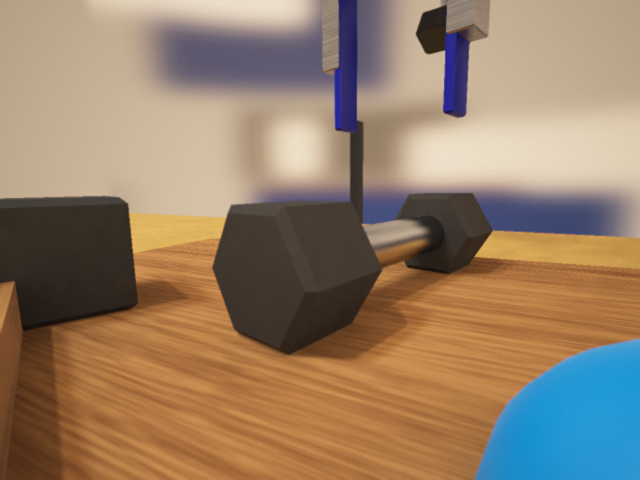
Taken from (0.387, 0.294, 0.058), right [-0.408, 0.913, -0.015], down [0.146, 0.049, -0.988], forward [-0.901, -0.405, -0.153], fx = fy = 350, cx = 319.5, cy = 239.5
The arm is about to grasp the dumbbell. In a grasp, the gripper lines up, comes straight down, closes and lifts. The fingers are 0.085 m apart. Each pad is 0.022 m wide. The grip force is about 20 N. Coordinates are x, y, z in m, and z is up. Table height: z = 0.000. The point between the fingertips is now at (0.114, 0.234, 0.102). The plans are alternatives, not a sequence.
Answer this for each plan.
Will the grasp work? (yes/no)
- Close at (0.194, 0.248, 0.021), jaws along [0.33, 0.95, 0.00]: yes
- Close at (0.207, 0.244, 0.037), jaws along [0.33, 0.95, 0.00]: no
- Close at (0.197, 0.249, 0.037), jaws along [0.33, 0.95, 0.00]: no
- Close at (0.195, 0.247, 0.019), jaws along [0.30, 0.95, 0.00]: yes
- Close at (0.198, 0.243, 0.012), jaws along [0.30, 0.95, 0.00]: yes
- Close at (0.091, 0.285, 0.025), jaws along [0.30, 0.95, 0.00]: no
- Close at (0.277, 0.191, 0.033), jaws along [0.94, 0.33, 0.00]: no
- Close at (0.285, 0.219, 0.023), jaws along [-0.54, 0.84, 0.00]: no
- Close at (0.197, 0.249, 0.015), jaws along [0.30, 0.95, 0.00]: yes
